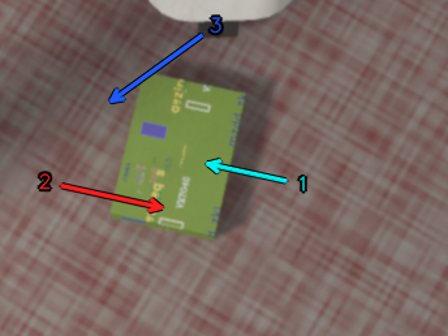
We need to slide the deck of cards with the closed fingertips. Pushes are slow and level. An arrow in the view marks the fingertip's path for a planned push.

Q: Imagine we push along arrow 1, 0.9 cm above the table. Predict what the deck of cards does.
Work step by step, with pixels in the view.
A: The push goes from (285, 180) to (208, 164).
In the view, it goes mostly left.
The center of mass is at (178, 155).
The push's line passes through the center of mass.
Pushing left, through the center of mass, slides it with almost no turn.
Answer: It slides along with almost no turn.
